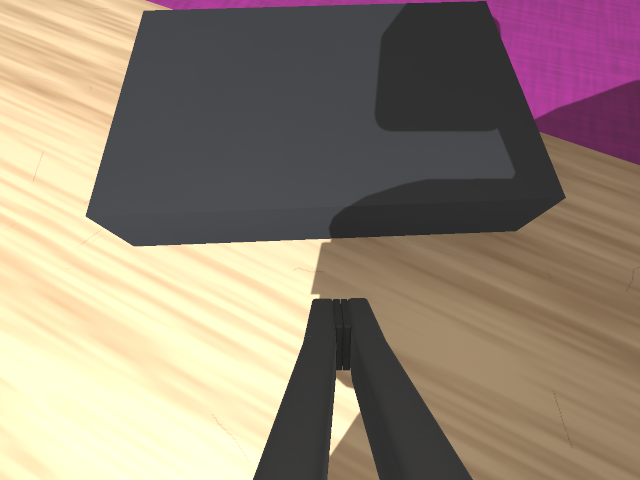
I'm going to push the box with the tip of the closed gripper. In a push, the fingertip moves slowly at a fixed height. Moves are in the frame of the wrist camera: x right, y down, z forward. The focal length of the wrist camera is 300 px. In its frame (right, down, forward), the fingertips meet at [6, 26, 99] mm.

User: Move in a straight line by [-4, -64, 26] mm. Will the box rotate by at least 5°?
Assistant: No.
